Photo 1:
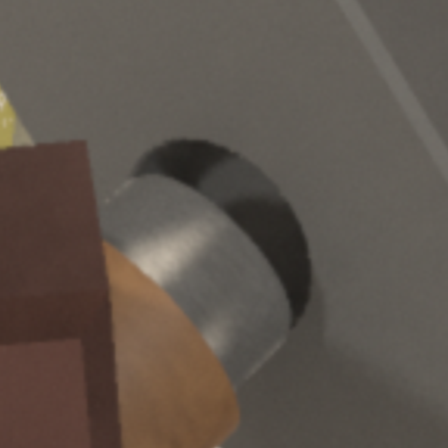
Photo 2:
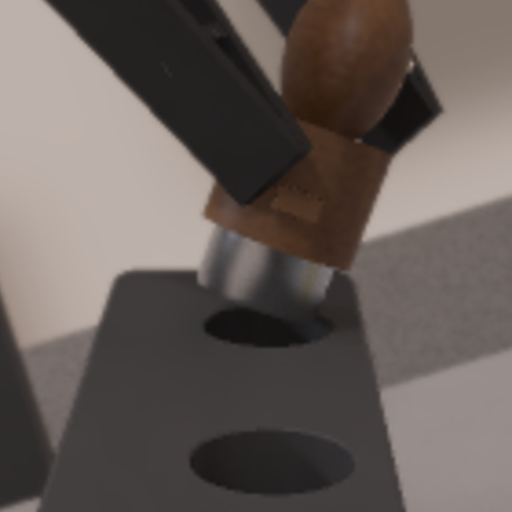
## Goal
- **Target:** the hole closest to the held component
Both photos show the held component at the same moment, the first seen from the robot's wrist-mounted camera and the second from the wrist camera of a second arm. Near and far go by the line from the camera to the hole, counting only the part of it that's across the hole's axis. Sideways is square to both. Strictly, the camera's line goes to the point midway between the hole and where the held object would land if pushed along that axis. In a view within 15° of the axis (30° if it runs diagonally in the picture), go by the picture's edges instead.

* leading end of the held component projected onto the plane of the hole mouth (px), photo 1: (233, 239)
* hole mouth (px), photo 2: (268, 325)
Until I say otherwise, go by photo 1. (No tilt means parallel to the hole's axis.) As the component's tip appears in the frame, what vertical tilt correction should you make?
Tip tilted down
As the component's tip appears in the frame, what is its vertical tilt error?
Tip tilted up
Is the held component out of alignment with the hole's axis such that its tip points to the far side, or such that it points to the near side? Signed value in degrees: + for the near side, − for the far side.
21
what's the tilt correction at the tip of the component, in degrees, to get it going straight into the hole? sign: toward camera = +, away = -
-21°
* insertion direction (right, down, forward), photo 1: [0.68, -0.41, 0.61]
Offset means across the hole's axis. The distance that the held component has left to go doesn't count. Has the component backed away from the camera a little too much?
No
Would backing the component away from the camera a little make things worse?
No
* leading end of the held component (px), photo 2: (253, 301)
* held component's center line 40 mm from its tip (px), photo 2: (366, 1)
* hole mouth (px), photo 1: (214, 242)
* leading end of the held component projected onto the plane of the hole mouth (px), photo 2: (253, 324)
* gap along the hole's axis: 3 mm
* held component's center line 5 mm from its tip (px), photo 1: (161, 301)
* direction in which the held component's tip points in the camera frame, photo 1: [0.72, -0.62, 0.29]
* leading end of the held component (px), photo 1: (209, 257)
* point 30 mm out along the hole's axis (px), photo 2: (270, 90)
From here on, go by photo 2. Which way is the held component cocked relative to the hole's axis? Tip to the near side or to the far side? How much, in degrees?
near side, 10 deg
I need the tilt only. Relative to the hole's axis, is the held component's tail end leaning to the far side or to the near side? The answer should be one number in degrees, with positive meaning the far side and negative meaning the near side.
10
